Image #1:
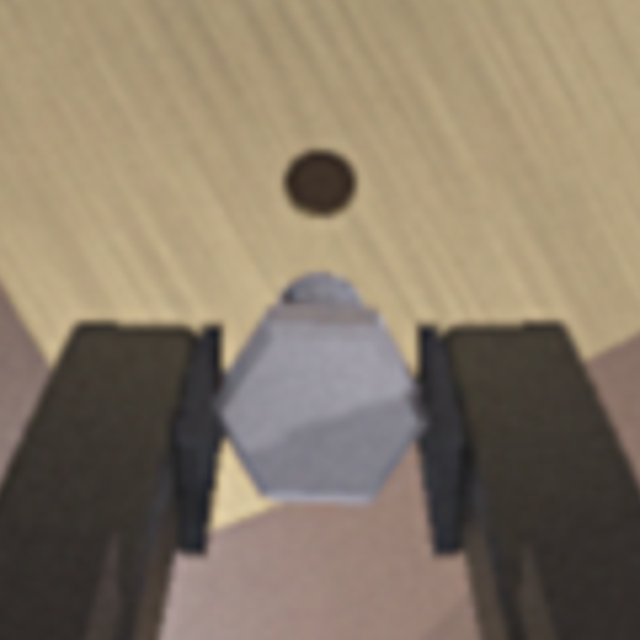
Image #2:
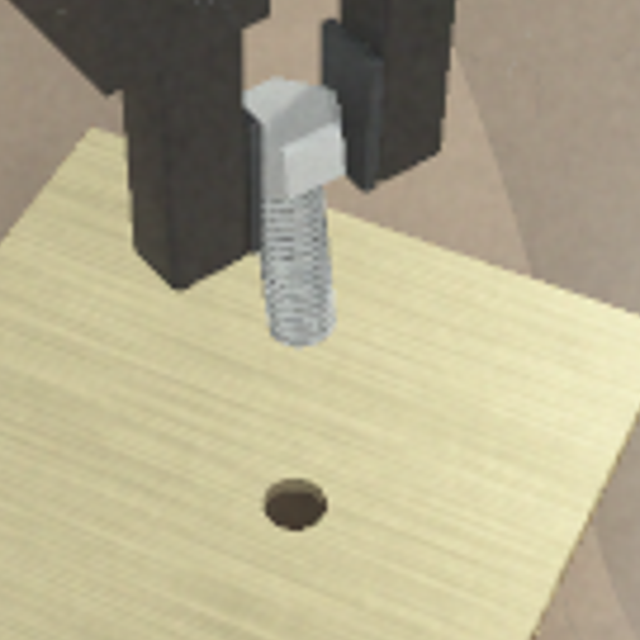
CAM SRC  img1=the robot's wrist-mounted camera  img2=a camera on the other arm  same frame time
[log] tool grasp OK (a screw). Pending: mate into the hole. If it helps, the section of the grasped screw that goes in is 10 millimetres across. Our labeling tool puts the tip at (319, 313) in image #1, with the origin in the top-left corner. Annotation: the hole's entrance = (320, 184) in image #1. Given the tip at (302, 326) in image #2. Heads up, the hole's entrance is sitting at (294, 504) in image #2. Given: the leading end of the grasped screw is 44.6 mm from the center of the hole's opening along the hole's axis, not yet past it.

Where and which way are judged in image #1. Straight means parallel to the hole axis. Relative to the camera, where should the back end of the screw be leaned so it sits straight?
Away from the camera
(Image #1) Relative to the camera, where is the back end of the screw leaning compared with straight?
Toward the camera
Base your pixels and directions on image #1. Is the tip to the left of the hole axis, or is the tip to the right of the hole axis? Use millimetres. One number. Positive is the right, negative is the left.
-0.1
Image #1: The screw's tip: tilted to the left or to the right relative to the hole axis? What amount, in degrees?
0 degrees
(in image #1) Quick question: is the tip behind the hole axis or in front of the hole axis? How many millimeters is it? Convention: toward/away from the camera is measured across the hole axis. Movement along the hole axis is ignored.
1.0 mm behind
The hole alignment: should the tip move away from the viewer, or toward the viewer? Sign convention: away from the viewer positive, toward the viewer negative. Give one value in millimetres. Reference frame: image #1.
-1.0
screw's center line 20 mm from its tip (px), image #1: (319, 362)
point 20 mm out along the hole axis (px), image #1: (320, 231)
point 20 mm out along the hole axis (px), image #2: (296, 427)
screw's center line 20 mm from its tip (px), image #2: (290, 216)
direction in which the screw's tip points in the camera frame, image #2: [0.11, 0.69, 0.72]
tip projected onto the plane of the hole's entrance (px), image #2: (298, 508)
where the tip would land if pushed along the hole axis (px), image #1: (319, 190)
